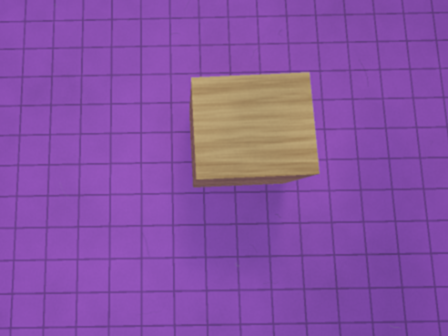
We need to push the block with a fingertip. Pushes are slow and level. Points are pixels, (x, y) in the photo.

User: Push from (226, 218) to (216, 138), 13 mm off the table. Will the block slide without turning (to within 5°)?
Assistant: No
